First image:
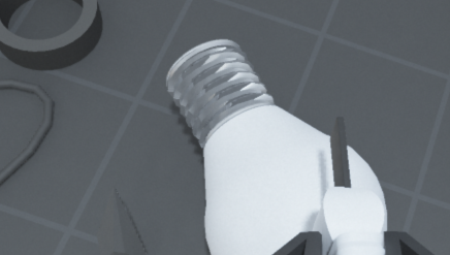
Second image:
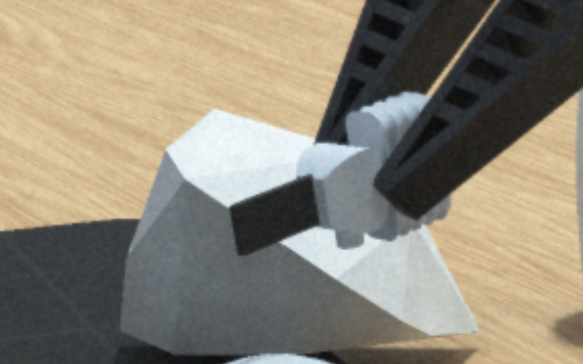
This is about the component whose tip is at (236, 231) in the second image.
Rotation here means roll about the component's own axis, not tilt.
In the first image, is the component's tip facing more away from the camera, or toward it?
away
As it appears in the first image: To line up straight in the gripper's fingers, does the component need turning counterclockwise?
yes
